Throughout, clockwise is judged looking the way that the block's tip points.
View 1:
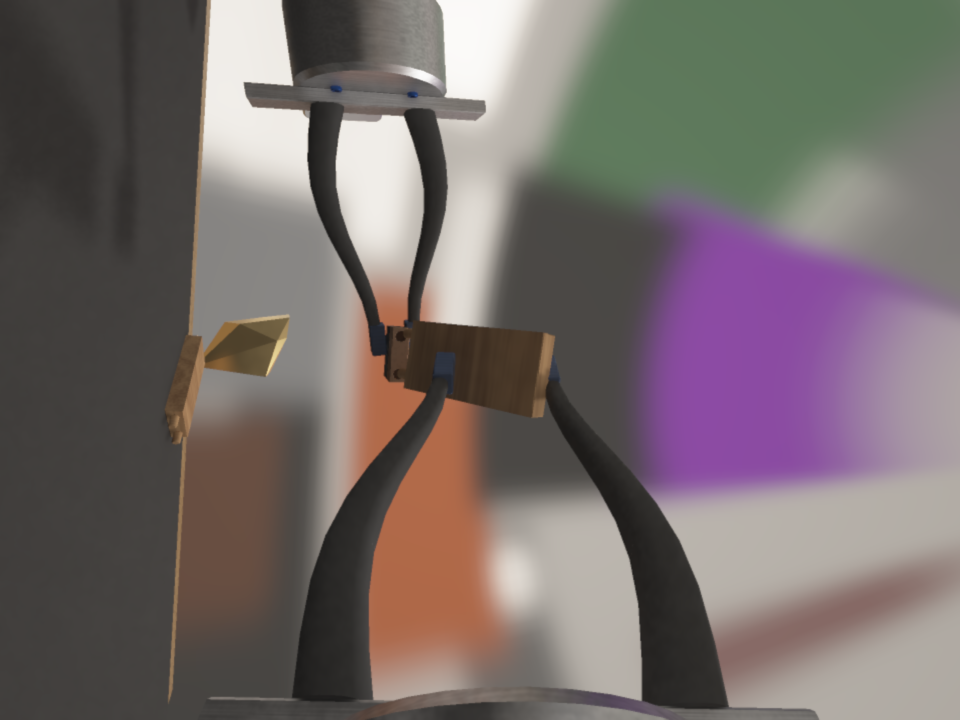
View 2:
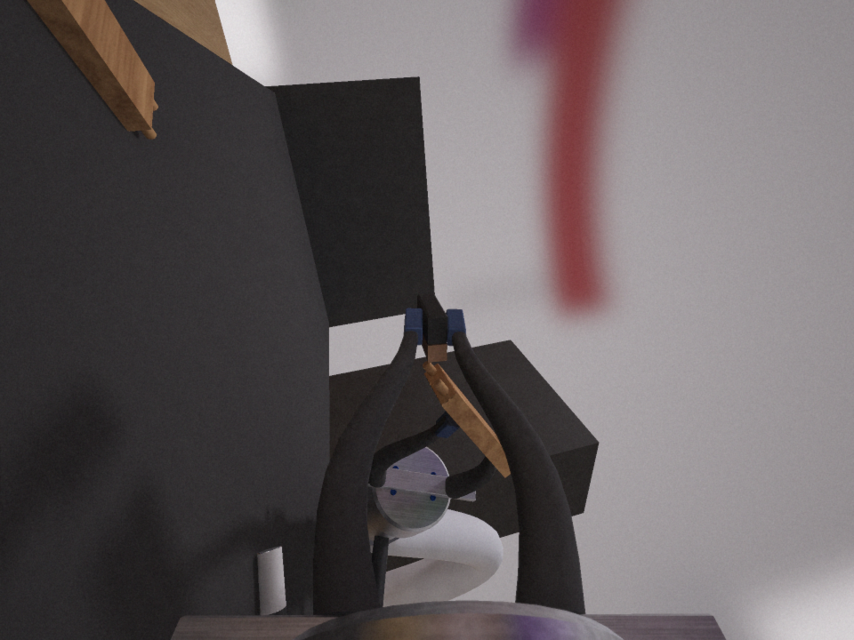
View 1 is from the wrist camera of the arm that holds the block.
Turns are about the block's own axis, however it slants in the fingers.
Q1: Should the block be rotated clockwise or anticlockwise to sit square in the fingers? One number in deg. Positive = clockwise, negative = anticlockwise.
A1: -12

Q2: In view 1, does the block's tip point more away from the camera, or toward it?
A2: Away
